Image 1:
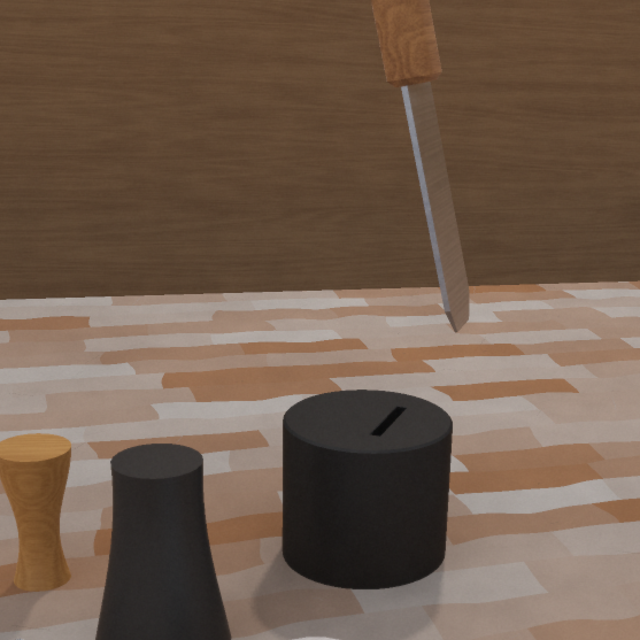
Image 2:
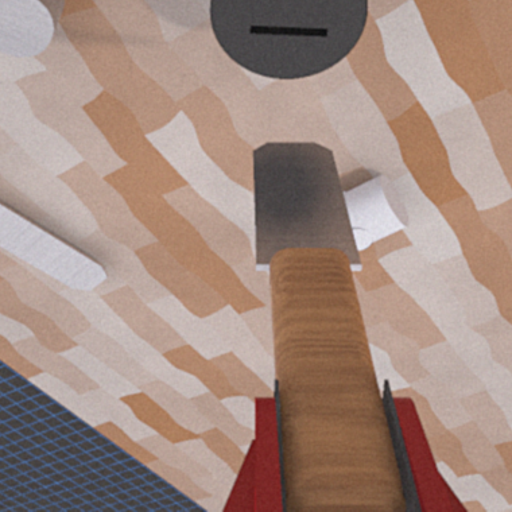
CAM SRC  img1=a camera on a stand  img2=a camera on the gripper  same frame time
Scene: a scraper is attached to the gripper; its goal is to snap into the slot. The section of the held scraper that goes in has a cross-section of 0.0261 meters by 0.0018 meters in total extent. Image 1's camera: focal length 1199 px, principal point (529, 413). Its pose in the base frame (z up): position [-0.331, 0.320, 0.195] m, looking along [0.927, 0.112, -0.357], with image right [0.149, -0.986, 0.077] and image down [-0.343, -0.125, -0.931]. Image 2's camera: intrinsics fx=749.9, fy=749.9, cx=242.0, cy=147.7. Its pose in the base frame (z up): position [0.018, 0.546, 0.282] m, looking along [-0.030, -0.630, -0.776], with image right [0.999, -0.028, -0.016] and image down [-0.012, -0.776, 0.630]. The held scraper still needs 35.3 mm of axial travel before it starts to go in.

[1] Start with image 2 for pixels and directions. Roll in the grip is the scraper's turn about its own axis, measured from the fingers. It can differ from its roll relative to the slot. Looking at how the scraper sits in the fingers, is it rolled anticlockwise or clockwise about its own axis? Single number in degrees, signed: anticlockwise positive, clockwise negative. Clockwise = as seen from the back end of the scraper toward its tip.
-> 0

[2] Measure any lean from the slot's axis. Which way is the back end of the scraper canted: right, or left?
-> It's canted right.

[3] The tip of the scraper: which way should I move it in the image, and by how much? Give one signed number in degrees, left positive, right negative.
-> -2°

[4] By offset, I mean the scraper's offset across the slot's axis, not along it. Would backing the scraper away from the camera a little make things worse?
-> Yes

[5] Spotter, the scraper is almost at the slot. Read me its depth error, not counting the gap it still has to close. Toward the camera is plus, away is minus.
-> -22.5 mm

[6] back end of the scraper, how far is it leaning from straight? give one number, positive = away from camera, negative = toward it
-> -14°

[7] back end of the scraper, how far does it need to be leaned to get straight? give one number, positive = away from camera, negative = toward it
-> +14°

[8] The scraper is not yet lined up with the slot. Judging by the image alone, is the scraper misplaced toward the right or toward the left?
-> Toward the left

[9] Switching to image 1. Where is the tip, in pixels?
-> (462, 325)

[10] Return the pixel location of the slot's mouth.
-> (388, 420)

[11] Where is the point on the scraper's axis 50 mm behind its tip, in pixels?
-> (431, 167)

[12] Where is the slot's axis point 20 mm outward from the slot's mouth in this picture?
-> (391, 362)

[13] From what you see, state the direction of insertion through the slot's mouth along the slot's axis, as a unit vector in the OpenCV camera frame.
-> [-0.08, 0.93, 0.36]

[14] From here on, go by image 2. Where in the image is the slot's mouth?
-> (289, 31)

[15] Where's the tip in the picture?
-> (291, 143)

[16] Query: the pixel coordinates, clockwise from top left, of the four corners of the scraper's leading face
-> (267, 141), (314, 141), (314, 144), (267, 144)

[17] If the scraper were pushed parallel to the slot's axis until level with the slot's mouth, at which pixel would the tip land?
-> (287, 84)

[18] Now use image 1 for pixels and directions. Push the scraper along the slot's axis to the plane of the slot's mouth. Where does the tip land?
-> (455, 429)

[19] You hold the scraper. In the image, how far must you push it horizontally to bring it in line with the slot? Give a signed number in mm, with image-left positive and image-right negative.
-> +22.0 mm

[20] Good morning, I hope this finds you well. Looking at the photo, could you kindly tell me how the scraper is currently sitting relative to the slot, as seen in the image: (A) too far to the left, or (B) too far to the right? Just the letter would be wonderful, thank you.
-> B
